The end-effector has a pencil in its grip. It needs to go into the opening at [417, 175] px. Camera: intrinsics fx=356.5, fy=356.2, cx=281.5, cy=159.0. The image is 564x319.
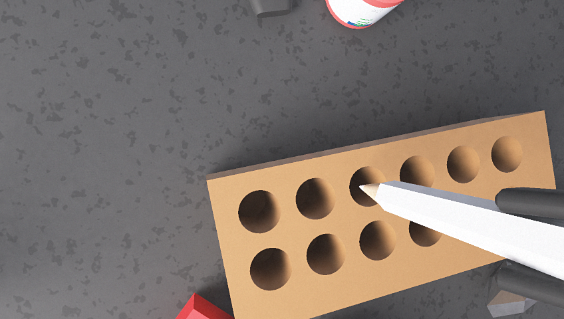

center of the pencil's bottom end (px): (360, 186)
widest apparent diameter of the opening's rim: 39 px
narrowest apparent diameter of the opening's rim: 35 px
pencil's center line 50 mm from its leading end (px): (449, 213)
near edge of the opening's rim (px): (399, 172)
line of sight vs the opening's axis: 33°
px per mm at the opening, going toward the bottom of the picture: 2.5
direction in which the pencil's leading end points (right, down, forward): [-0.19, -0.05, 0.98]
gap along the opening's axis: 8 mm
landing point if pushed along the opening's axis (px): (352, 185)
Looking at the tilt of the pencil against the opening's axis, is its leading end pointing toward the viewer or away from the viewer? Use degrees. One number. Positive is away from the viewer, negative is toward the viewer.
1
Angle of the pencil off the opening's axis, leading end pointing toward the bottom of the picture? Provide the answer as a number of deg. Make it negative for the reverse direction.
-2
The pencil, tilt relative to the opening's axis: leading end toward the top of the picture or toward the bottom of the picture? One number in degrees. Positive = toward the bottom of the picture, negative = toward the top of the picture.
-2
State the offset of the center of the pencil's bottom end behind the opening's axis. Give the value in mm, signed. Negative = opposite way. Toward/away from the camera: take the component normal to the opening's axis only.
-27
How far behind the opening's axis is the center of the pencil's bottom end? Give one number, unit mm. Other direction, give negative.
-27
